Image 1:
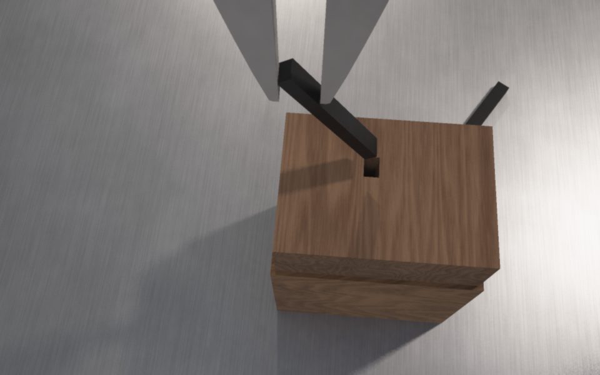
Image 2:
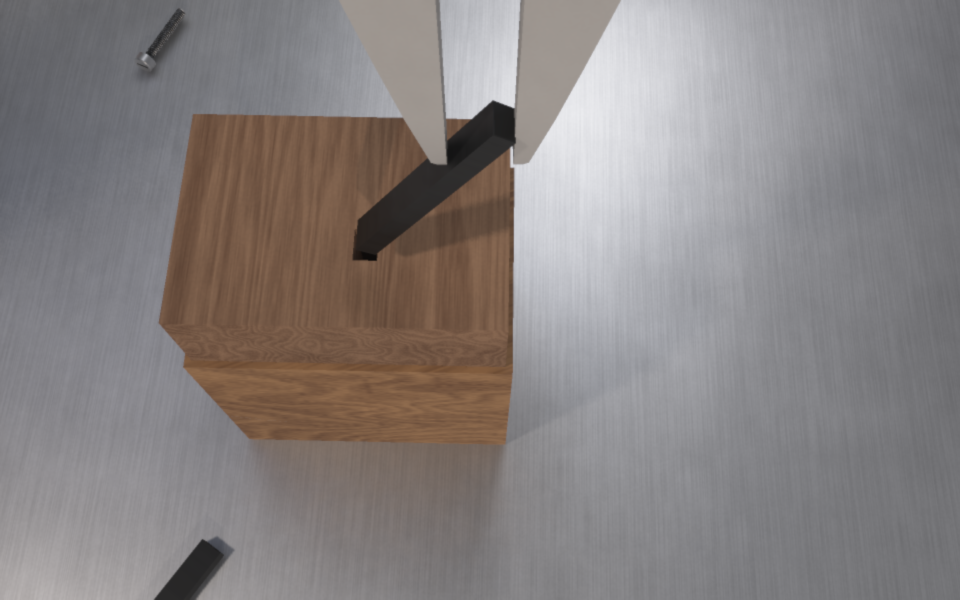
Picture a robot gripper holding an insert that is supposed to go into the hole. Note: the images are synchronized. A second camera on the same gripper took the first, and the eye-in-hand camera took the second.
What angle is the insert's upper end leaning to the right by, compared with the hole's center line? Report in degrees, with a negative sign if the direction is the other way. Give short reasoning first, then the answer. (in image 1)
Tip at [371, 149]
50 mm back along its center line: [299, 84]
If it were straight, that would be at [389, 74]
The difference has a component of 86.1 px to the left
At about 3.27 px/mm, that's 86.1 / 3.27 = 26.3 mm
Its upper end leans asin(26.3 / 50) = 32° that way, so its tip points to the right
So: -32
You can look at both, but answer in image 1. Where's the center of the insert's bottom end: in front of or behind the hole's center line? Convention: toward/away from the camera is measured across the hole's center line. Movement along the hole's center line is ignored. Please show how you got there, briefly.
Image 1: tip at [371, 149], hole at [371, 167]
Image 2: tip at [366, 237], hole at [365, 244]
Let g be the gap along the axis, d the offset away from image 1's camera, and s the offset to the right in image 1
s ≈ -2.0 mm
In image 1 it looks 6.5 mm out along the axis: 0.43 g + 0.9 d + 0.01 s = 6.5
In image 2 it looks 1.6 mm out along the axis: 0.45 g - 0.79 d + 0.42 s = 1.6
Solving: g = 9.9 mm, d = 2.5 mm
So: behind
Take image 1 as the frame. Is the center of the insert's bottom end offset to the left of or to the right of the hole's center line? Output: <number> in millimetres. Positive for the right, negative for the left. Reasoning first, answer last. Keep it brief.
Tip at [371, 149], hole at [371, 167]
Gap along the axis ≈ 9.8 mm
Pushed straight in, it lands at [368, 160]
Its miss has a component of 5.0 px to the left
Scale that way ≈ 2.57 px/mm
Offset = 5.0 / 2.57 = 1.9 mm
So: -1.9
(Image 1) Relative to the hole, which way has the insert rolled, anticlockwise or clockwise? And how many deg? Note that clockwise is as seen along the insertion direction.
anticlockwise, 1 deg
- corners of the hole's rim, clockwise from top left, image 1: [364, 156], [379, 157], [379, 177], [363, 176]
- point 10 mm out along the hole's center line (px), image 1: [374, 155]
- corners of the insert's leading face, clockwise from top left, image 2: [357, 220], [376, 225], [375, 255], [355, 250]
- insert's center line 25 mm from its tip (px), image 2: [417, 194]
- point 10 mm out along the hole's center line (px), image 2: [361, 226]
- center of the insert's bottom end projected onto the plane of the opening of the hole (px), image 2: [370, 255]
